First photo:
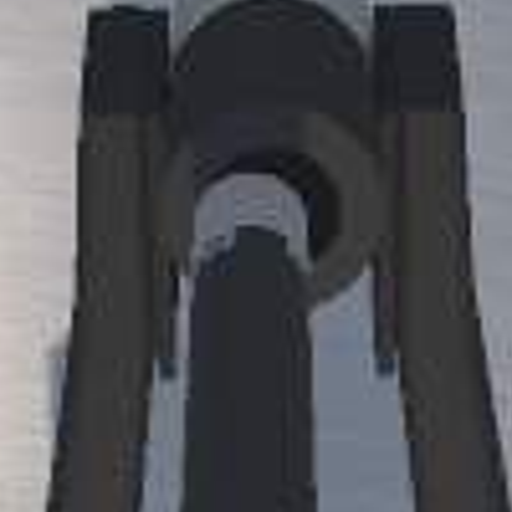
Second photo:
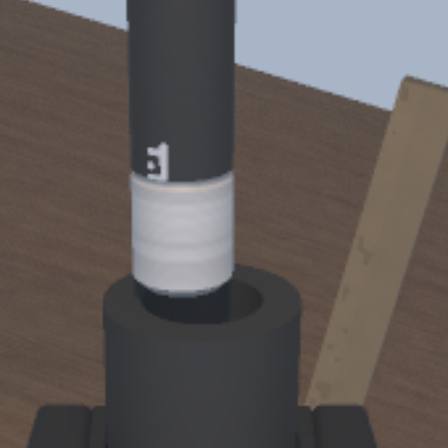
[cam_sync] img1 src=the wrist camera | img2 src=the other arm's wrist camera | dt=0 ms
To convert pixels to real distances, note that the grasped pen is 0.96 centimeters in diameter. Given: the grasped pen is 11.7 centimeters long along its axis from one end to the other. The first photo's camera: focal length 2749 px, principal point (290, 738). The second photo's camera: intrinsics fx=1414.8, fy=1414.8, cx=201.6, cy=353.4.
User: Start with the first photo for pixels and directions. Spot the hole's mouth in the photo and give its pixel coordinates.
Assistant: (272, 212)
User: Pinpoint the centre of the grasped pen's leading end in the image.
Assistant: (250, 221)
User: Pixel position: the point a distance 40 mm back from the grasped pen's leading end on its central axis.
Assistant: (249, 446)
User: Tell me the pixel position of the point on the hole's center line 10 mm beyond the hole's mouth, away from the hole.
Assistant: (273, 261)
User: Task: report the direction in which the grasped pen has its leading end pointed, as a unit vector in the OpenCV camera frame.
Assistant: [-0.01, -0.56, 0.83]
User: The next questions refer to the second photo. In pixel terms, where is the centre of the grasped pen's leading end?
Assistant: (182, 281)
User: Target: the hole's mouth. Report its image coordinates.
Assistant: (202, 299)
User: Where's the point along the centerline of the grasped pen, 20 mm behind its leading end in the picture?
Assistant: (181, 76)
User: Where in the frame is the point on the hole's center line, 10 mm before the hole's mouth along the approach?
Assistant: (202, 201)
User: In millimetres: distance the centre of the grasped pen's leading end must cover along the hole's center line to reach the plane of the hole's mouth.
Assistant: 1.9 mm
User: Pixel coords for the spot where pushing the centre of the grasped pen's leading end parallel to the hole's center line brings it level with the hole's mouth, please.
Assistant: (182, 298)
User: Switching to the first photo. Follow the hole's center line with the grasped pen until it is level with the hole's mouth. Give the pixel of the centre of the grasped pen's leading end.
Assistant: (250, 212)
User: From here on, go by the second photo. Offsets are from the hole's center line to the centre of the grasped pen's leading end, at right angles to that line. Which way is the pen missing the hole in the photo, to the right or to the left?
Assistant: It's missing it to the left.
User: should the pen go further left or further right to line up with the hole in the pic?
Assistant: further right
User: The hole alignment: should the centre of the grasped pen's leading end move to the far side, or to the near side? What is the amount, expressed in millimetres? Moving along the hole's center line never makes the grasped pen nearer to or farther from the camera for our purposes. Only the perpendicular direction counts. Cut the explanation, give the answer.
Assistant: 0.0 mm
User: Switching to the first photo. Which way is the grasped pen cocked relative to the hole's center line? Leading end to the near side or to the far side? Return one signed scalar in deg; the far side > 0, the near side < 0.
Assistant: 0.0
